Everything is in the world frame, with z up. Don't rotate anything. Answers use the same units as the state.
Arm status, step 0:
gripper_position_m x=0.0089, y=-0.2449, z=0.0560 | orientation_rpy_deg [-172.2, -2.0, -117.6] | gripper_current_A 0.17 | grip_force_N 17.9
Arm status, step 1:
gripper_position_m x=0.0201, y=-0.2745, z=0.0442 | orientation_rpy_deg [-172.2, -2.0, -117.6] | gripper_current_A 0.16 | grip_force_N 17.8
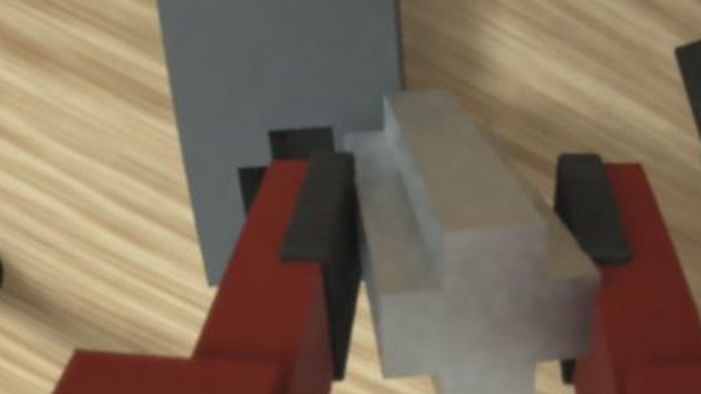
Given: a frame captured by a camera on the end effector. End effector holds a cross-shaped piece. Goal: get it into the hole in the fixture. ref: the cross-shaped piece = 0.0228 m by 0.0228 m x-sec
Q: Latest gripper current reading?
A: 0.16 A
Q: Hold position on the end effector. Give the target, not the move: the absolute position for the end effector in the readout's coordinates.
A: x=0.0201, y=-0.2745, z=0.0442
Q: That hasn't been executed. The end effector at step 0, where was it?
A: x=0.0089, y=-0.2449, z=0.0560
